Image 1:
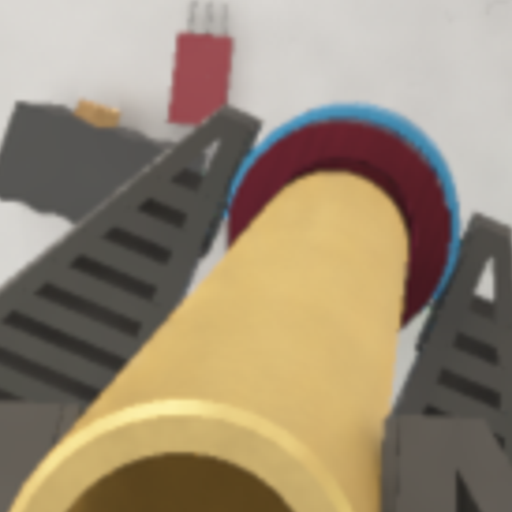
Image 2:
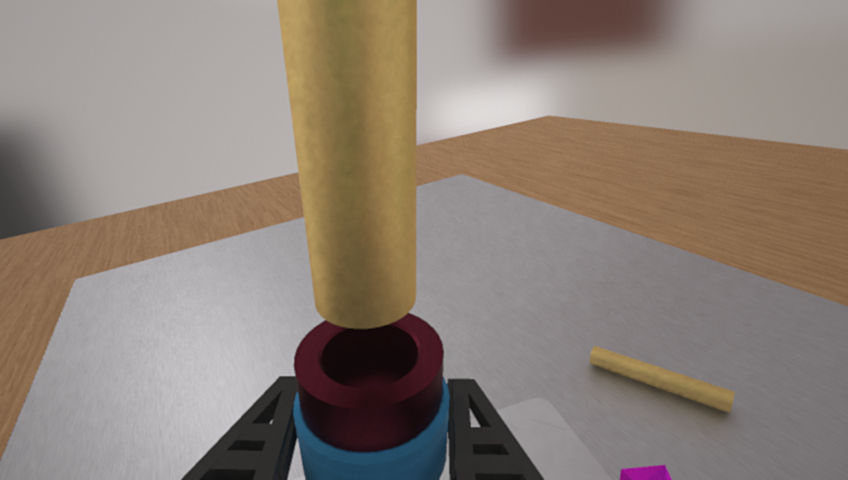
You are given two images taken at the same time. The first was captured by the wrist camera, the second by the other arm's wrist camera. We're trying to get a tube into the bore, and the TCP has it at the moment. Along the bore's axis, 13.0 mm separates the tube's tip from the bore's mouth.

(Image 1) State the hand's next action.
It's lined up and straight, so slide it straight in.
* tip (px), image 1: [331, 249]
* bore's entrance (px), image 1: [338, 235]
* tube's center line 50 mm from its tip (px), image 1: [297, 326]
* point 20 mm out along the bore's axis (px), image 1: [329, 256]
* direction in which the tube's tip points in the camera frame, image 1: [-0.01, 0.06, 1.00]
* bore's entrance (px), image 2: [370, 350]
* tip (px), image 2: [366, 296]
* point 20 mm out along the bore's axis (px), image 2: [364, 263]
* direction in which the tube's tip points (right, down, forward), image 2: [-0.01, 0.89, 0.45]
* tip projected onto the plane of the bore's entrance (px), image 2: [369, 350]
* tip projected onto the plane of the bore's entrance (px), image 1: [337, 236]
